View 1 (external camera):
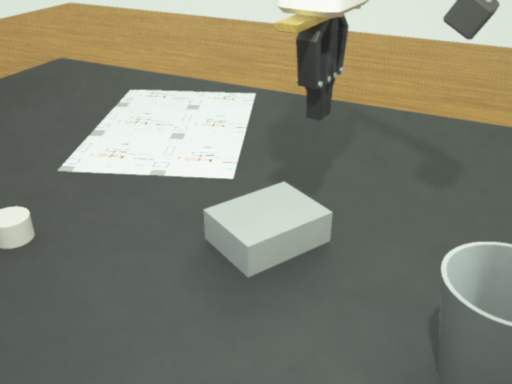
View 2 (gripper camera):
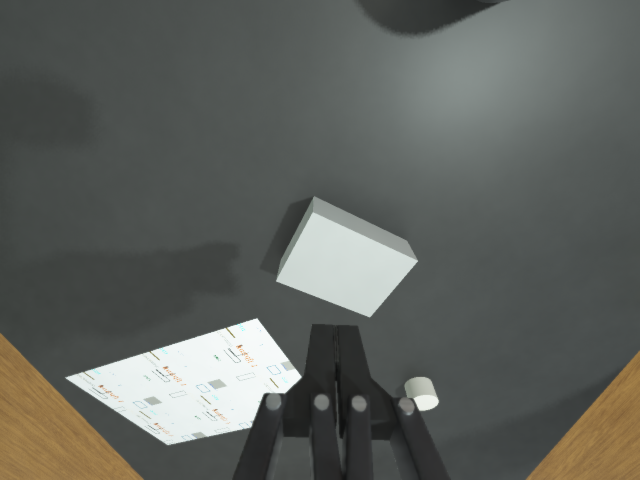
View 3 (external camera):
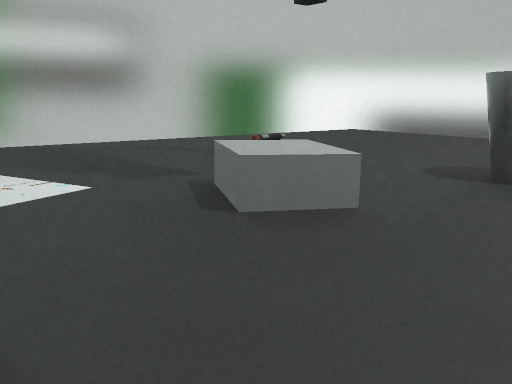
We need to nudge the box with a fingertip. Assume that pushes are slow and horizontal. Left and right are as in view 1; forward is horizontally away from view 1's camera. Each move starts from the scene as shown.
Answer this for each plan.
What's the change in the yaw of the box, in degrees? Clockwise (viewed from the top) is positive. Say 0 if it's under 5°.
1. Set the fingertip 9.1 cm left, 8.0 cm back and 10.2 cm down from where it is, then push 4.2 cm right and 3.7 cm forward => -11
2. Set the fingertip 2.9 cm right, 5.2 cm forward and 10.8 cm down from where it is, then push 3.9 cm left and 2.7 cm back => 0
